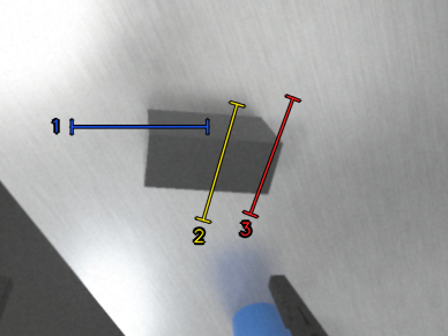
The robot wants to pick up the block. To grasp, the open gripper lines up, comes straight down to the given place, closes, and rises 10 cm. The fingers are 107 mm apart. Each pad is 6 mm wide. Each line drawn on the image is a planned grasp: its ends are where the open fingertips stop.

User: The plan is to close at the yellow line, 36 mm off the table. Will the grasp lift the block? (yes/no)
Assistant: yes
